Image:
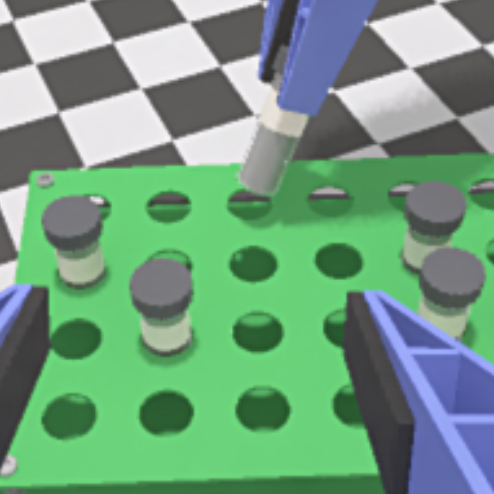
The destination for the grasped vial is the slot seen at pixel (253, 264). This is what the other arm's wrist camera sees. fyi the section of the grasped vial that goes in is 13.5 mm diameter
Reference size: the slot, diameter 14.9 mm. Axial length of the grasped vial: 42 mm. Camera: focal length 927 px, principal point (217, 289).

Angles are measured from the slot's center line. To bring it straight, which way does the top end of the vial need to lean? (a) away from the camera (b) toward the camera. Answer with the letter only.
b
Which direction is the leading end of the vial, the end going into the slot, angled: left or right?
left
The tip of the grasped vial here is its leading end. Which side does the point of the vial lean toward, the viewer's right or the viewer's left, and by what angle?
The viewer's left, 21°
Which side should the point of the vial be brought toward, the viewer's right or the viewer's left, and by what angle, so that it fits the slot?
The viewer's right, 21°
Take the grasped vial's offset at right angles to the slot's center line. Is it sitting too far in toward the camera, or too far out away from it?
Too far out away from it
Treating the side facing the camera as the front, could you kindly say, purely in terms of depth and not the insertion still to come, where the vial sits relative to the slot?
Behind it
